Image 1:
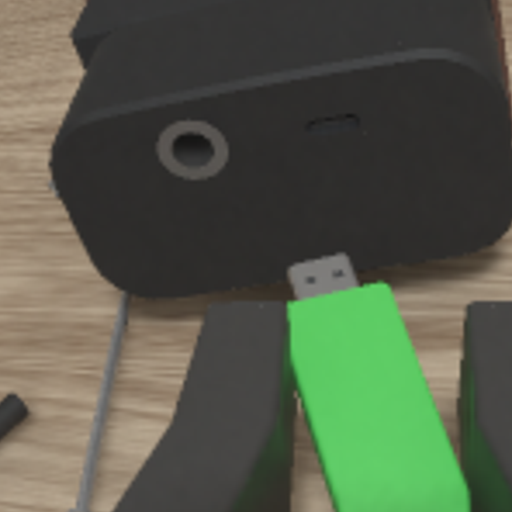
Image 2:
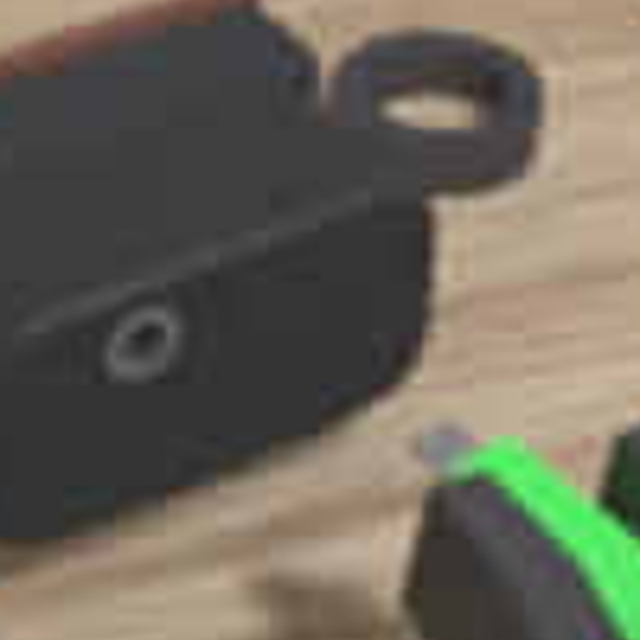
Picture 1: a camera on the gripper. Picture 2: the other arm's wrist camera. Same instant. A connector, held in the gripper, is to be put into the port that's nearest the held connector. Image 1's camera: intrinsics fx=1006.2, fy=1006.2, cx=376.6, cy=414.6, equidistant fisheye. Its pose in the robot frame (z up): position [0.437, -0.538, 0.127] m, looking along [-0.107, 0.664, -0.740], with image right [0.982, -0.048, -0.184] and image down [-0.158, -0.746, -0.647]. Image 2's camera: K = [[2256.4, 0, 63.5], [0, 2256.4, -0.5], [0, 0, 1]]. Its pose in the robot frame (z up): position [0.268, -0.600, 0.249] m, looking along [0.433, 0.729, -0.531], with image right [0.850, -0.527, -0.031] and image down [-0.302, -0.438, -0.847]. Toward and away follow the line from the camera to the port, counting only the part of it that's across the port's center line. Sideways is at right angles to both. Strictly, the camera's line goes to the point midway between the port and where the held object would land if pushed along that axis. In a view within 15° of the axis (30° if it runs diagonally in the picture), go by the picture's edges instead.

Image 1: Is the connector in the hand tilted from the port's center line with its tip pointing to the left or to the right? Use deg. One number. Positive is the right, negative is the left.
-18

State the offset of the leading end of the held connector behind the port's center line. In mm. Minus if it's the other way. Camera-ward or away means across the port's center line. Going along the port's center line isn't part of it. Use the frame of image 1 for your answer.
-0.2

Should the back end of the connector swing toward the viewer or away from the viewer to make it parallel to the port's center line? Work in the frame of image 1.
toward

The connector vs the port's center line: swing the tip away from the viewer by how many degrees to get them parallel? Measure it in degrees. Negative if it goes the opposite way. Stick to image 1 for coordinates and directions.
+10

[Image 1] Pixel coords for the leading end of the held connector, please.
[318, 263]

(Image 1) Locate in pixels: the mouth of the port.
[333, 125]

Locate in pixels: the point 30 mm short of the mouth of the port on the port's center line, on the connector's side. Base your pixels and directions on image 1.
[325, 243]

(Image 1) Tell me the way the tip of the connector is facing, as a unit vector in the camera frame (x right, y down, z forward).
[-0.29, -0.83, 0.47]

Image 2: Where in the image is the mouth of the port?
[285, 287]

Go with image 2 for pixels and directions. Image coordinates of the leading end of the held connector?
[428, 432]

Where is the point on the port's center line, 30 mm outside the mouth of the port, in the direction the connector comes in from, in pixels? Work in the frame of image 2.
[411, 412]

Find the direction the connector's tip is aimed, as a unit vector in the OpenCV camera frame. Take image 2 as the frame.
[-0.68, -0.56, 0.47]

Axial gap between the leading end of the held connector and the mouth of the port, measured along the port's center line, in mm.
34.6 mm

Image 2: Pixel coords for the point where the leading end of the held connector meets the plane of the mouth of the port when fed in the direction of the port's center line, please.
[280, 287]

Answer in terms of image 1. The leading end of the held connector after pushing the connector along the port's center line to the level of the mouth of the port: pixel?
[328, 123]
